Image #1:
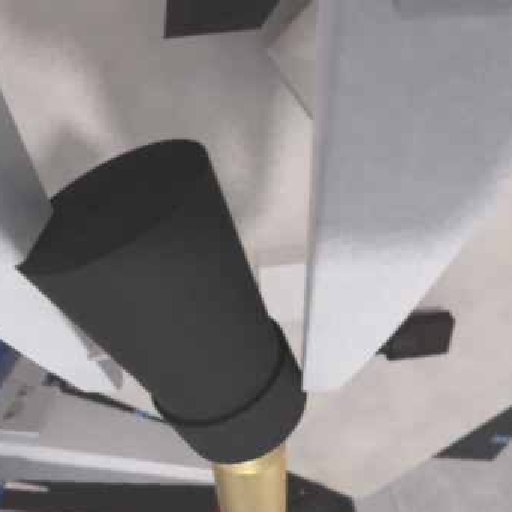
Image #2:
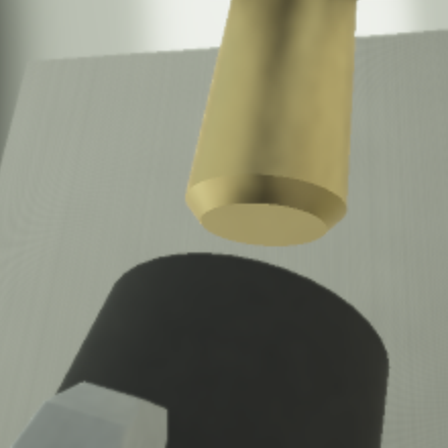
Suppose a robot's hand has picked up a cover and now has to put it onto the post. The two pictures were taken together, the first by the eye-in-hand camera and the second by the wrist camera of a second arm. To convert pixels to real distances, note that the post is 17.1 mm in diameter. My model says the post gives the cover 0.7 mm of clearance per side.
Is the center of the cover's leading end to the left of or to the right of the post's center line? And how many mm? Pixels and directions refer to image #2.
0 mm

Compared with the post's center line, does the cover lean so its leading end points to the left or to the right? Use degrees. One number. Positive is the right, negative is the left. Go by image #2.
10

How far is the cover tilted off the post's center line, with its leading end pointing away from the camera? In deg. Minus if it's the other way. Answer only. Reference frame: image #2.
16

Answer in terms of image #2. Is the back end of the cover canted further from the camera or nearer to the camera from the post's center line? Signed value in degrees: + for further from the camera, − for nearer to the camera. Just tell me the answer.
-16

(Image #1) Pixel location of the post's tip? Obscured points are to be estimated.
[246, 435]

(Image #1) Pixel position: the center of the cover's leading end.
[243, 404]

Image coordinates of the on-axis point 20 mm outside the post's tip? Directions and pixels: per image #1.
[240, 368]

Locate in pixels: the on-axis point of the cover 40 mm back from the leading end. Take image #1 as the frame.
[136, 243]

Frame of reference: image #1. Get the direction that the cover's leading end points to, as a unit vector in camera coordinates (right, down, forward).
[0.34, 0.62, 0.71]

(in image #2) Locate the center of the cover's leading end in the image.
[247, 340]

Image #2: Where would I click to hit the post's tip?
[264, 226]

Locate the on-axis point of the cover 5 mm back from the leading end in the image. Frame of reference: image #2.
[228, 401]

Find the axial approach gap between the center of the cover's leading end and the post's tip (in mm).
10 mm

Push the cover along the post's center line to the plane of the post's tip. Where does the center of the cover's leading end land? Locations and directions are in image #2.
[263, 226]

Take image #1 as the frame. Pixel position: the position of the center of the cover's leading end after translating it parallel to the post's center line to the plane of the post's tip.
[246, 435]
